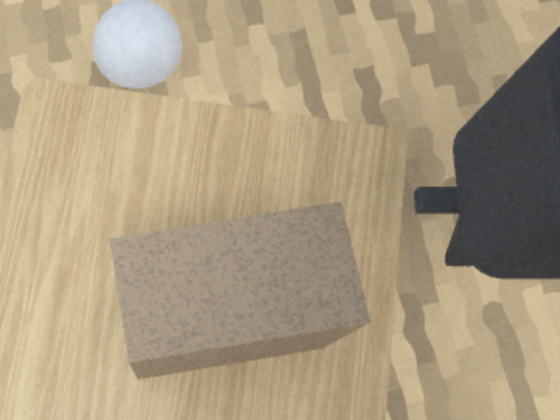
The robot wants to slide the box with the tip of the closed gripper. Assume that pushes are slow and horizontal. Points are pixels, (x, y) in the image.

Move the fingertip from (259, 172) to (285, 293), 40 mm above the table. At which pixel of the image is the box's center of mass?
(228, 300)

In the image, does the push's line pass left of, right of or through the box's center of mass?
Right of it

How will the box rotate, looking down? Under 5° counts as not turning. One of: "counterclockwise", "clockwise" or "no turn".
clockwise
